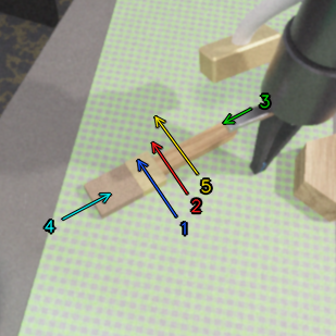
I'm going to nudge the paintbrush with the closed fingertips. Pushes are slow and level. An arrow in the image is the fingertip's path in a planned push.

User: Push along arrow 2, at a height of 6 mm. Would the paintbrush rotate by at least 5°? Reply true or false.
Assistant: true
